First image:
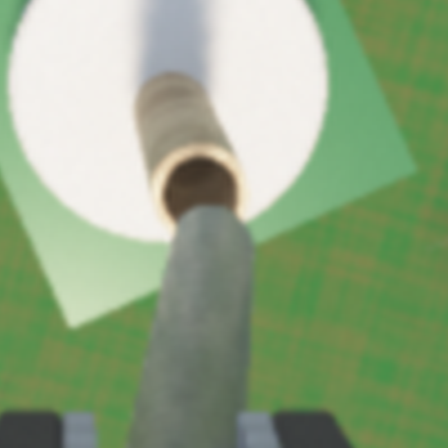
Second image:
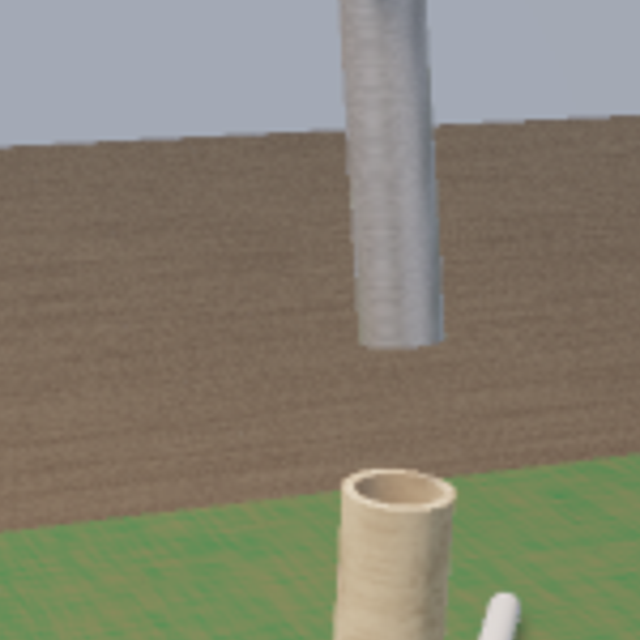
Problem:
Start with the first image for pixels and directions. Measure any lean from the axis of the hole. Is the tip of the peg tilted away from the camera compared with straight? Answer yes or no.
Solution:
yes
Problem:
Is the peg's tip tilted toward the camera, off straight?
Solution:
No.
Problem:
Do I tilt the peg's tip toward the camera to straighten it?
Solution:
Yes.
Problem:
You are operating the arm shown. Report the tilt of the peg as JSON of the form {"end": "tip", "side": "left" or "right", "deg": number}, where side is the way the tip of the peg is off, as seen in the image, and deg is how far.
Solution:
{"end": "tip", "side": "right", "deg": 9}
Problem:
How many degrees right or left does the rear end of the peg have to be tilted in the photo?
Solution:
9° right.
